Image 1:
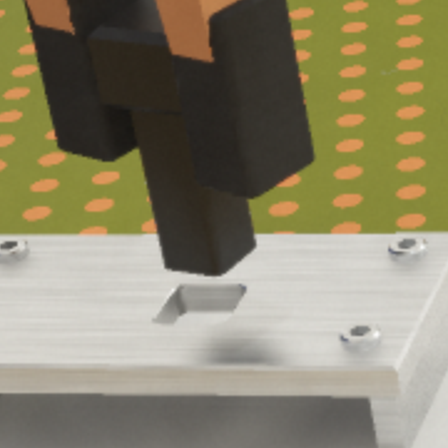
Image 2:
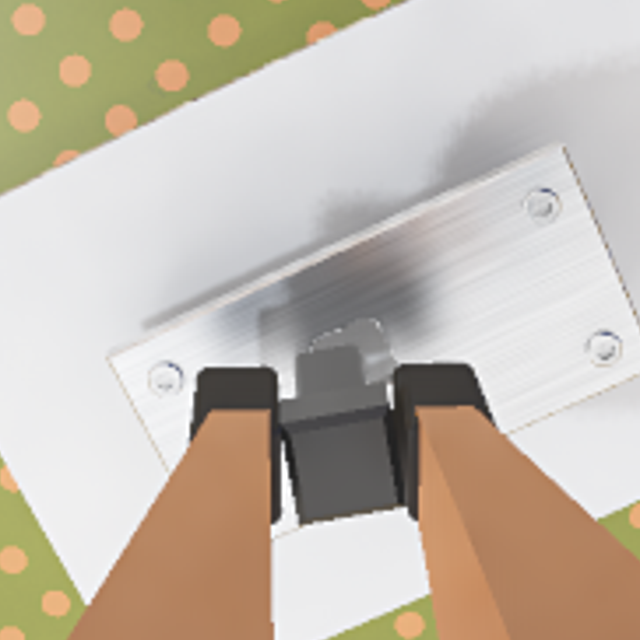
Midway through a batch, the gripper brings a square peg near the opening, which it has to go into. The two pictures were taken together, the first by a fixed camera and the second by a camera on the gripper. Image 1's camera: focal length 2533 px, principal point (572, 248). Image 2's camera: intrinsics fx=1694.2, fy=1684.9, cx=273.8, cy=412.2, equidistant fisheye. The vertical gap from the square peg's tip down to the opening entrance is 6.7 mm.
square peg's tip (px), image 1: (210, 256)
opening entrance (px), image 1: (200, 303)
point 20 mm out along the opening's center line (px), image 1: (166, 146)
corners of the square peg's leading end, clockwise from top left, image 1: (160, 268), (201, 234), (261, 243), (220, 278)
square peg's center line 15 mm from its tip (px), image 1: (185, 135)
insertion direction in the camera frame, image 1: [0.11, 0.88, 0.47]
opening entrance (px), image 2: (355, 361)
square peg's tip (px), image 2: (332, 381)
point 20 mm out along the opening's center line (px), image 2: (365, 414)
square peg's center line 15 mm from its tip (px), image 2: (337, 422)
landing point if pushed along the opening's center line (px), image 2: (329, 364)
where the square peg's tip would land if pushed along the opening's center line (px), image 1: (221, 308)
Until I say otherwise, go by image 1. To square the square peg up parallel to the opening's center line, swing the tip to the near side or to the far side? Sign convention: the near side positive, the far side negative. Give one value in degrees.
0.0
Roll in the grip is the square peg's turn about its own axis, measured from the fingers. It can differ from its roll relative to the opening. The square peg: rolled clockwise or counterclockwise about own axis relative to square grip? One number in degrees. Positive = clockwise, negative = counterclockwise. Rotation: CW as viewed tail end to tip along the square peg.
-9.4
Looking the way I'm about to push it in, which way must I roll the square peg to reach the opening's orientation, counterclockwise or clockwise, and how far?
Counterclockwise, 15.2°.
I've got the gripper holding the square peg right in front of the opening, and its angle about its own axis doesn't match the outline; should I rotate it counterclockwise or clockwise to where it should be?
Rotate it 15.2° counterclockwise.
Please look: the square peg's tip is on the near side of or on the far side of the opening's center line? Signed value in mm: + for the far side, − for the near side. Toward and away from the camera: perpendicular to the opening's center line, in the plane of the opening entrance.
-2.2
